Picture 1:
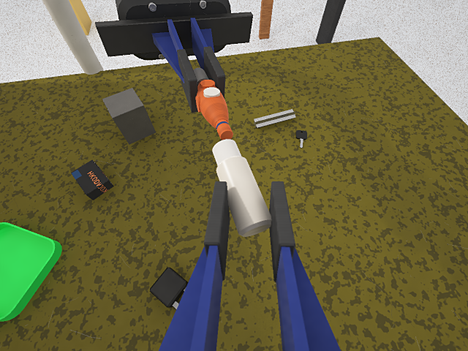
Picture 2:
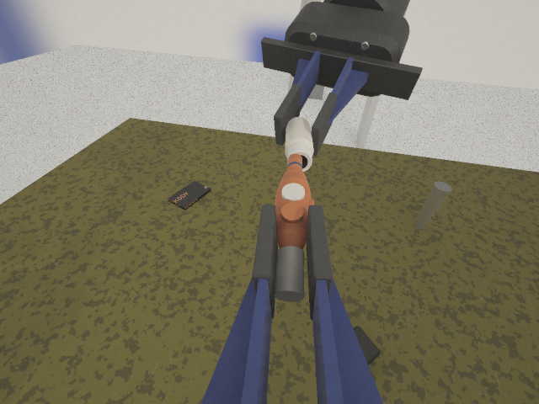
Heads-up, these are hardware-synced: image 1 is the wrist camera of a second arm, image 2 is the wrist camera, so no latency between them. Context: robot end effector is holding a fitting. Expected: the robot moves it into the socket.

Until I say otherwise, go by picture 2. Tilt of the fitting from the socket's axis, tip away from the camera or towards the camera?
Towards
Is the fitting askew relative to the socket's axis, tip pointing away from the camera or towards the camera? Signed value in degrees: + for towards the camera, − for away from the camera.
+11.7
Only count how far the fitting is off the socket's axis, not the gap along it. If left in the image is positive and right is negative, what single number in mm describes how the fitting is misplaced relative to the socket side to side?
+2 mm
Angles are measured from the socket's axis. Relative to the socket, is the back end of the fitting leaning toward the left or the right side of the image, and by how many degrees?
Toward the left side, 2.7 degrees
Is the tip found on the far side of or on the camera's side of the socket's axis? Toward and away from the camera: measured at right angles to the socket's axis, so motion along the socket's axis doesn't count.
Camera's side
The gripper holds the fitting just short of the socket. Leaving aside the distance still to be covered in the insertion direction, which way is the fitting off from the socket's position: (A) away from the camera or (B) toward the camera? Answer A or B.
B
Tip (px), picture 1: (226, 136)
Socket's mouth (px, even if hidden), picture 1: (224, 146)
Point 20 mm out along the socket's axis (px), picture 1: (212, 117)
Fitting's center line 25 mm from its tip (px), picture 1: (213, 108)
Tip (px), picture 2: (295, 158)
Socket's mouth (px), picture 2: (299, 162)
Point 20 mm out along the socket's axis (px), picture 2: (300, 185)
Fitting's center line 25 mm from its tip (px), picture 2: (293, 198)
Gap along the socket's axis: 3 mm
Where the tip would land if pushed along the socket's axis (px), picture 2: (295, 155)
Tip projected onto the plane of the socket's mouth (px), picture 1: (228, 141)
